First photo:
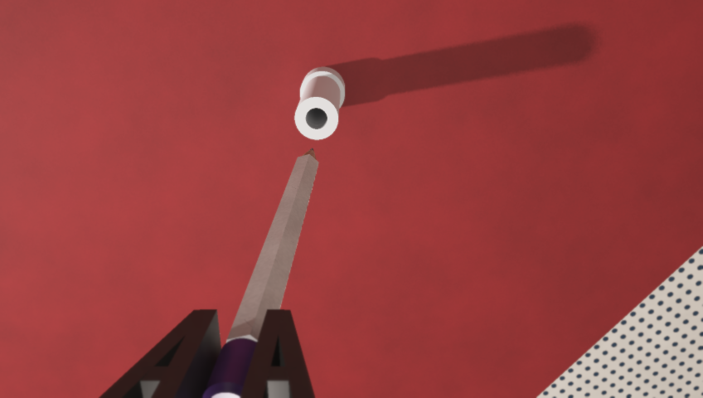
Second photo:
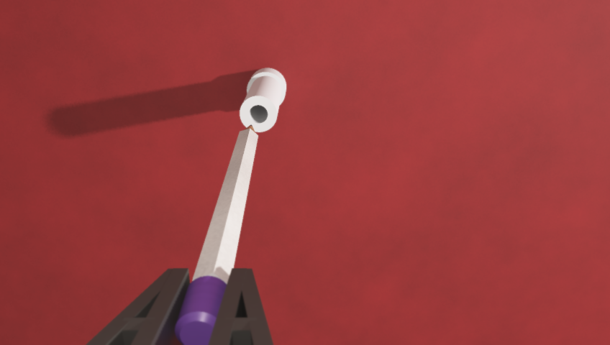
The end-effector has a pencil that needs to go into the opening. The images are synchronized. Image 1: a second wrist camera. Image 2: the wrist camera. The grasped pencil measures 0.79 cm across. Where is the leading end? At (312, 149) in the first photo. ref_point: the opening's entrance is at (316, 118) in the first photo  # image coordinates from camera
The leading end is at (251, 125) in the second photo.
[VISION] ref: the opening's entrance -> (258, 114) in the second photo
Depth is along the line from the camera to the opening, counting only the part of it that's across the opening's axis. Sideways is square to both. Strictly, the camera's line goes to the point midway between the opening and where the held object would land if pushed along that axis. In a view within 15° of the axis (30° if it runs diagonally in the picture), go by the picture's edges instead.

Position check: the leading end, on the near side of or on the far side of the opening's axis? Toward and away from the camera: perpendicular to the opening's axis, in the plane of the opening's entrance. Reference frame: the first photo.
far side
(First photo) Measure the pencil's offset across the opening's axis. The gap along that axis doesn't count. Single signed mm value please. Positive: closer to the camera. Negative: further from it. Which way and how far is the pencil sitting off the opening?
-3
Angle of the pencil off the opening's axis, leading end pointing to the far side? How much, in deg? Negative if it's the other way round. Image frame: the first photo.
-1
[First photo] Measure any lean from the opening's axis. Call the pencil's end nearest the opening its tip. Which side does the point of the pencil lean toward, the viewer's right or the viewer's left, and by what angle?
The viewer's right, 2°
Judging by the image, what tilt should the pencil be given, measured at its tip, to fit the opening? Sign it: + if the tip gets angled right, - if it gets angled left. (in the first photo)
-2°
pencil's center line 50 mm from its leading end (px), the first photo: (292, 209)
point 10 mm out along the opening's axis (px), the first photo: (314, 125)
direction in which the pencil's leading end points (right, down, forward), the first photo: [0.03, -0.39, 0.92]
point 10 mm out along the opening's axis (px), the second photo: (256, 120)
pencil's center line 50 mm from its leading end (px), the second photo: (239, 173)
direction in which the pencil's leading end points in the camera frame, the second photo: [-0.03, -0.37, 0.93]
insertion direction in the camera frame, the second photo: [0.00, -0.38, 0.92]
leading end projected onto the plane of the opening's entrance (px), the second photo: (257, 106)
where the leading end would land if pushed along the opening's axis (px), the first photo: (317, 127)
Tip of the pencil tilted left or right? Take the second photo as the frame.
Left
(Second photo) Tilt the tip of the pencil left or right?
Right
